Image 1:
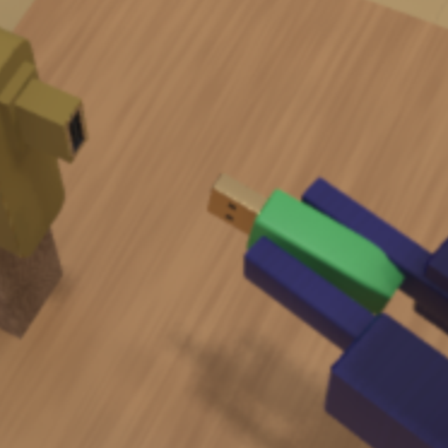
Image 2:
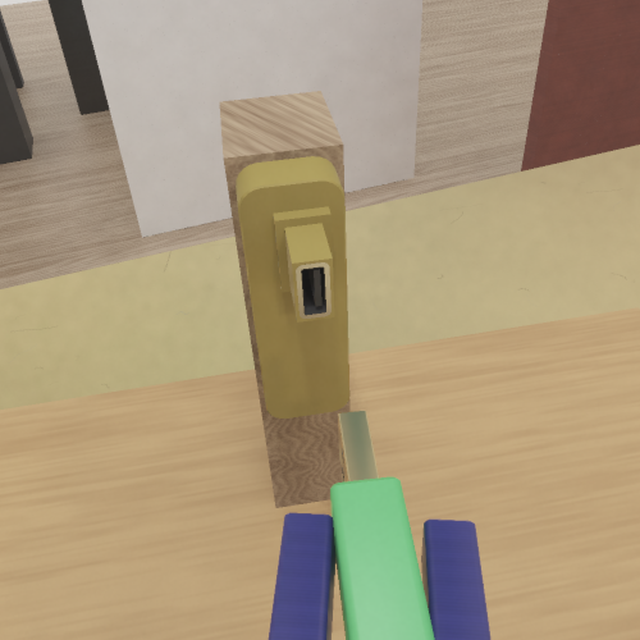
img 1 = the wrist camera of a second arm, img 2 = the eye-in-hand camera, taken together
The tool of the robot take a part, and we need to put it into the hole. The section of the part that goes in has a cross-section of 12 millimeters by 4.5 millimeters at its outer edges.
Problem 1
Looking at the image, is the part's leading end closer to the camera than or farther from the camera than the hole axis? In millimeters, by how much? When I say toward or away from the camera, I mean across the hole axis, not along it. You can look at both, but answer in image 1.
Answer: 1 mm farther
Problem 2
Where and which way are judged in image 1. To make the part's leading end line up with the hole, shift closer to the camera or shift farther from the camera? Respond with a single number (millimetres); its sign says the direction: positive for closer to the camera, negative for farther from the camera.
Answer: 1
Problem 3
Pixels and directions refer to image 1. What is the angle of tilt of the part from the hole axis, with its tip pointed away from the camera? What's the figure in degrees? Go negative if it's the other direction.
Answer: -5
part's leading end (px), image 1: [213, 191]
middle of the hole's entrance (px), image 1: [76, 132]
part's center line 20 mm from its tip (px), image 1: [291, 236]
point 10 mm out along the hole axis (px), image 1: [113, 149]
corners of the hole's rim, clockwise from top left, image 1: [78, 109], [84, 139], [73, 154], [67, 124]
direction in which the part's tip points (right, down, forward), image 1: [-0.84, -0.51, 0.16]
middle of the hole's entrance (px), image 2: [314, 291]
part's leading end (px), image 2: [352, 431]
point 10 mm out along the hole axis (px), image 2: [321, 323]
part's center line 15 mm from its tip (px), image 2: [367, 523]
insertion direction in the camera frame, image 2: [-0.14, -0.58, 0.80]
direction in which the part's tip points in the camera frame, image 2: [-0.10, -0.68, 0.72]
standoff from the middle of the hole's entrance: 35 mm
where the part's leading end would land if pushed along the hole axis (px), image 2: [318, 293]
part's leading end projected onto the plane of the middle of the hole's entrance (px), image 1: [78, 131]
